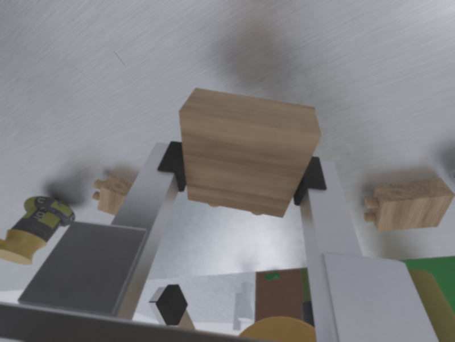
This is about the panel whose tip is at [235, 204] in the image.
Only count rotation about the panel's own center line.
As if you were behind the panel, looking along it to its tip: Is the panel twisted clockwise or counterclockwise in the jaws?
Clockwise
